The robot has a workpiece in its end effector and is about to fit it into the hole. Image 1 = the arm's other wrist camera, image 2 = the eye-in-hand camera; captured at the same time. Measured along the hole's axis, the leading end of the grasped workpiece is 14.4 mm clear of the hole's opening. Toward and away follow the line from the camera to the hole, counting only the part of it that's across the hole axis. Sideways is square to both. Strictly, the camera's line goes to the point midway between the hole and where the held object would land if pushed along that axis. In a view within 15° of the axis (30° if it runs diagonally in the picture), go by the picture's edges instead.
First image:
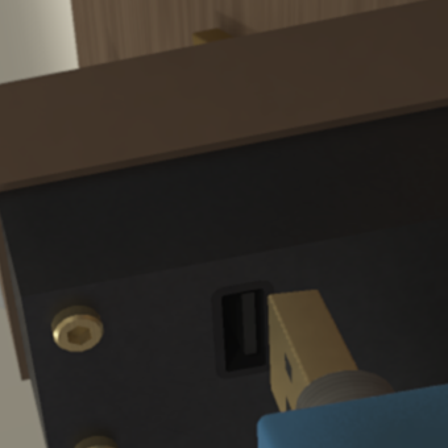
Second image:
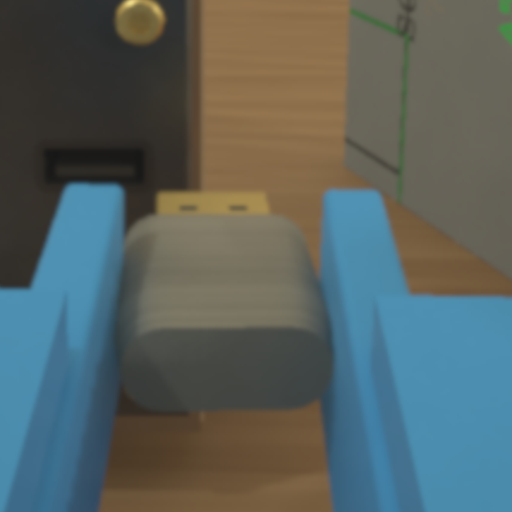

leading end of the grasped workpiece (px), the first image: (293, 339)
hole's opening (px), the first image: (244, 330)
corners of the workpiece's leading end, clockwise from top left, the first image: (267, 292), (317, 287), (318, 383), (270, 388)
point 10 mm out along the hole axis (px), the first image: (280, 404)
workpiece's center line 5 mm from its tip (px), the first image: (312, 381)
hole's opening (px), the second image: (94, 166)
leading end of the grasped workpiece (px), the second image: (211, 211)
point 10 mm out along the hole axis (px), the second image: (84, 198)
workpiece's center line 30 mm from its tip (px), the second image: (222, 320)
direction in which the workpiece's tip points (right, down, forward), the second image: [-0.08, -0.20, 0.98]
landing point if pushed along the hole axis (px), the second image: (213, 164)
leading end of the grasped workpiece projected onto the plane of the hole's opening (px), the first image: (236, 234)
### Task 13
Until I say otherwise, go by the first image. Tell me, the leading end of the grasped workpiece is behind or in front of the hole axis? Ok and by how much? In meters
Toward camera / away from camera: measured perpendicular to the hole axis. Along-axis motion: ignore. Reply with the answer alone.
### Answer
in front, 0.014 m
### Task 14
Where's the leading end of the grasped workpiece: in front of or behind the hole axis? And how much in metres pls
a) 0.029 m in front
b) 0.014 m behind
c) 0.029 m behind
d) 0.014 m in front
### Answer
d
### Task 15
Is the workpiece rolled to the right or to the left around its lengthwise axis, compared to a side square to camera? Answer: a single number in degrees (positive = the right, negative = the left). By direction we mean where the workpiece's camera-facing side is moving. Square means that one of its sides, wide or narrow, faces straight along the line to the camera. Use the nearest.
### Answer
16.6
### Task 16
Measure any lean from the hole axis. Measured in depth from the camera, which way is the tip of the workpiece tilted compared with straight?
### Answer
Away from the camera
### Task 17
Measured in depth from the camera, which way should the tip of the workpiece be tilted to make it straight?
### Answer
Toward the camera
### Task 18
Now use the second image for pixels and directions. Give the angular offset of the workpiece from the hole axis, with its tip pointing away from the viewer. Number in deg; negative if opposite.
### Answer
5.1
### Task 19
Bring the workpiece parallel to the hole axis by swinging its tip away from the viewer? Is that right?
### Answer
no
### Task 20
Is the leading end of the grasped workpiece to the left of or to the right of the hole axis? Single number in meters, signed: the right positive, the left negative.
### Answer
0.014
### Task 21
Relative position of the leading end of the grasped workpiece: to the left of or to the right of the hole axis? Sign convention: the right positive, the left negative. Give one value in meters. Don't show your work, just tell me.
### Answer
0.014
